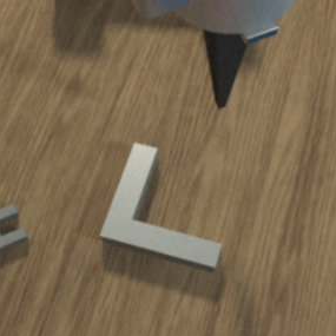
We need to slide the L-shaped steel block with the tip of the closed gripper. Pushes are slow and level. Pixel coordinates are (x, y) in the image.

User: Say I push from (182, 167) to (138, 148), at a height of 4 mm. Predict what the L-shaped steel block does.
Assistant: It slides, and turns counterclockwise by about 15° (seen from above).
